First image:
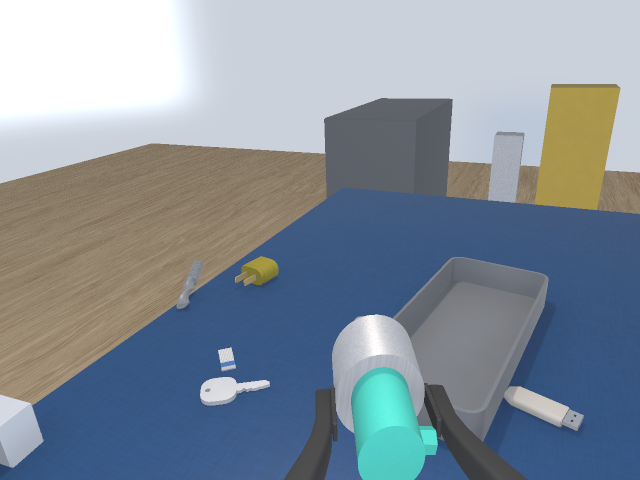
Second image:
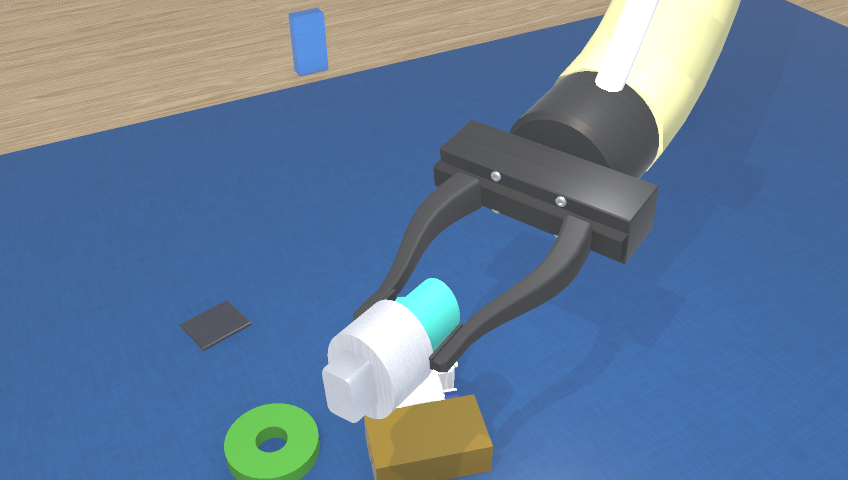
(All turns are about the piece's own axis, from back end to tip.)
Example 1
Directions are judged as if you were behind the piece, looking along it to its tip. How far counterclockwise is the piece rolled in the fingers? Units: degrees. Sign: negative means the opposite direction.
-6
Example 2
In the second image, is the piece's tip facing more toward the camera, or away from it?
Toward
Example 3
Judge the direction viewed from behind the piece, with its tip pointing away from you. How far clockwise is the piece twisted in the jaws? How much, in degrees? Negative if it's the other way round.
6
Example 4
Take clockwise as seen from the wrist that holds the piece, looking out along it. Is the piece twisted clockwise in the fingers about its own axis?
Yes
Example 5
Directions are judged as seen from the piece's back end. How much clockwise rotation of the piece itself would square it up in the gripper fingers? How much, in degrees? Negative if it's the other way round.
-6
